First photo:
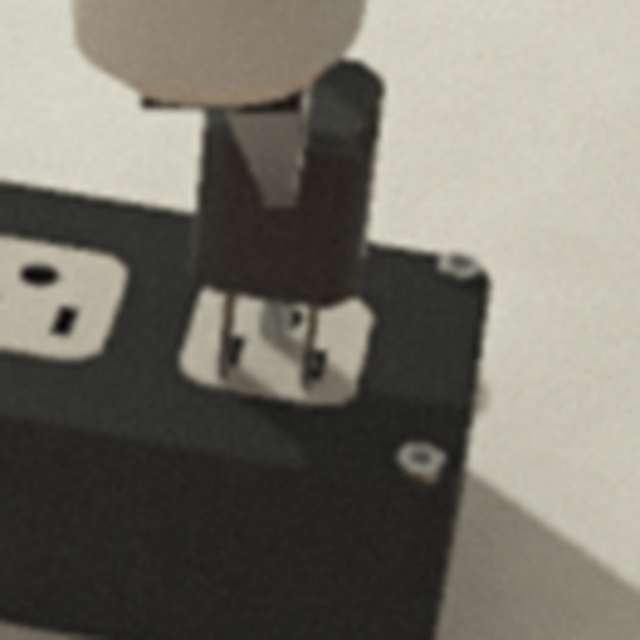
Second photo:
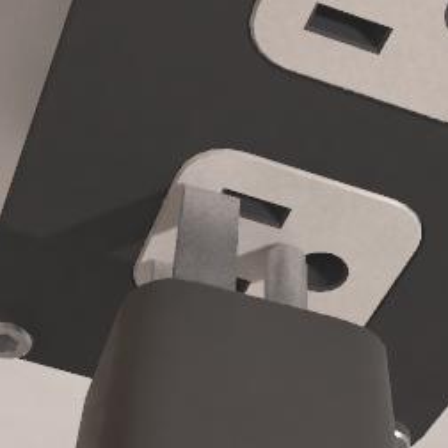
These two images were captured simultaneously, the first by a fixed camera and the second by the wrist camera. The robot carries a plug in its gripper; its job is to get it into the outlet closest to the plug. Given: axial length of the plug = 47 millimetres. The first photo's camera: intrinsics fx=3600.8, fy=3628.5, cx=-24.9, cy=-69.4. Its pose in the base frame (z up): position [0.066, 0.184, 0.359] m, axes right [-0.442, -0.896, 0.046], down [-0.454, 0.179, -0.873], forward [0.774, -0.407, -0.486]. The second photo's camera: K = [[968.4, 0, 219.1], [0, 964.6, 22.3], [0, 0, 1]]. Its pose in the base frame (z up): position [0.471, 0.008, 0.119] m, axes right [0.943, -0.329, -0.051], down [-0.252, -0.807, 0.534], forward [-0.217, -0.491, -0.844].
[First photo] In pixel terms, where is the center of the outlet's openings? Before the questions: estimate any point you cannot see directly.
[278, 338]
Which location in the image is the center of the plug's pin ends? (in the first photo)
[268, 354]
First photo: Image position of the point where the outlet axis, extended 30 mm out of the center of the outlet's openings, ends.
[295, 172]
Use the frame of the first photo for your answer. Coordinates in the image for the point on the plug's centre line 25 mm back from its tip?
[283, 216]
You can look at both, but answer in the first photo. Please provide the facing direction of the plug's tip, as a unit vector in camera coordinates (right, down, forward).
[-0.05, 0.87, 0.49]
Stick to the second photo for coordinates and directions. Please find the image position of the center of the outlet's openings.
[273, 258]
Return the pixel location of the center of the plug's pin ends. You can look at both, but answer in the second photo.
[237, 243]
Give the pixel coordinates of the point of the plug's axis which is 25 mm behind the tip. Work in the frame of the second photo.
[227, 436]
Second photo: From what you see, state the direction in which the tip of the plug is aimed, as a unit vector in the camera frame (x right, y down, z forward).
[0.05, -0.53, 0.84]
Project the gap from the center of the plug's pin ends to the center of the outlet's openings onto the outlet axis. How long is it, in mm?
0.2 mm
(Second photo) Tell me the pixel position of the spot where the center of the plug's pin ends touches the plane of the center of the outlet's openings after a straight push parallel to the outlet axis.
[237, 242]
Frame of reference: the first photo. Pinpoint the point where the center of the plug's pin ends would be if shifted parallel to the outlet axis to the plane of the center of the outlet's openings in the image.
[268, 355]
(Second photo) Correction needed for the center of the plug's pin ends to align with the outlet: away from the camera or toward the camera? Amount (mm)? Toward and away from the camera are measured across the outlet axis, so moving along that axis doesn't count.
away, 2.3 mm
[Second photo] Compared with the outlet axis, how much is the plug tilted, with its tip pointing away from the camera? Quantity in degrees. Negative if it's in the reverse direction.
0.0
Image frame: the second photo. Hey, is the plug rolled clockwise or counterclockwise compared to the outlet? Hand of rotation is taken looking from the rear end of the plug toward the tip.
counterclockwise
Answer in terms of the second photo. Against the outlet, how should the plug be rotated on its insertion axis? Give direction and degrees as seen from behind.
Clockwise 2.7°
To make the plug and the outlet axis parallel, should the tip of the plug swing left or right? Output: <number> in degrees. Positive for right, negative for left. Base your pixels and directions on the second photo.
0.0
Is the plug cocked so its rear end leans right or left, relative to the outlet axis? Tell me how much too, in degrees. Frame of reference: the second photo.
0.0°
